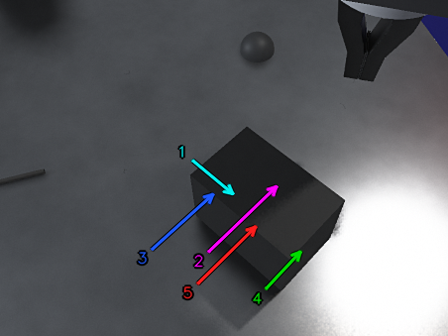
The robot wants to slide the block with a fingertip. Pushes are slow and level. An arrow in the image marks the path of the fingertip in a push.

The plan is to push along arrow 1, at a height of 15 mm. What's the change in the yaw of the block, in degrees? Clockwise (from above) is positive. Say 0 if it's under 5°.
0
